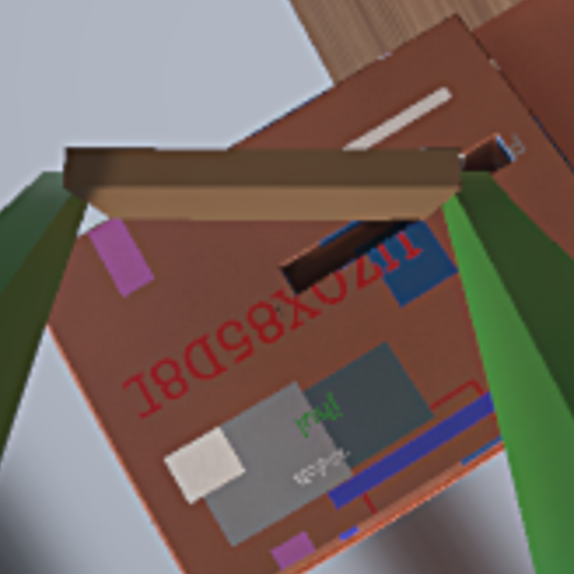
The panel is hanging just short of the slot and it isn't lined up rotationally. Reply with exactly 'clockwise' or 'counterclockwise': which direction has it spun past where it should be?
clockwise

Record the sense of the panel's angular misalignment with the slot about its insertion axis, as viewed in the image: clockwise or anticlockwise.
clockwise

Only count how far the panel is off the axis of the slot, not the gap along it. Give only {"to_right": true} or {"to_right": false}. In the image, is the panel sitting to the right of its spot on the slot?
{"to_right": false}

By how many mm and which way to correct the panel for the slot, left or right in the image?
22.0 mm right

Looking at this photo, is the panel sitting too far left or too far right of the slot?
It's sitting too far left.

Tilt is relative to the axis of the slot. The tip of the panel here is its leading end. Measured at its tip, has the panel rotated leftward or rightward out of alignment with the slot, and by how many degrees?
Leftward, 4°

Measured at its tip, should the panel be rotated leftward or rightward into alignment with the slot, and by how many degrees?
Rightward, 4°

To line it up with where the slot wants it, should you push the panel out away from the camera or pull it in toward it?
Push out

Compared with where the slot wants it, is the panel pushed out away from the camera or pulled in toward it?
Pulled in

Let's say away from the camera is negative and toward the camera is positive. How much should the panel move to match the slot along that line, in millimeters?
-8.9 mm

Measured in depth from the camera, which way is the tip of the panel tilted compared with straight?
Away from the camera
